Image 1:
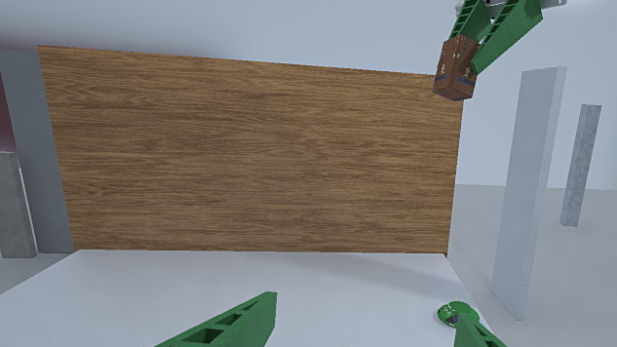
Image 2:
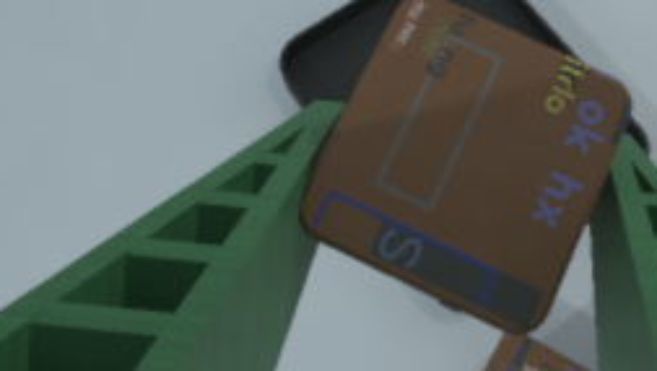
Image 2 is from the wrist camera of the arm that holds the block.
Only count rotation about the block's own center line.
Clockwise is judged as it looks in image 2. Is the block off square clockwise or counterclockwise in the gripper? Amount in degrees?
Clockwise, 19°
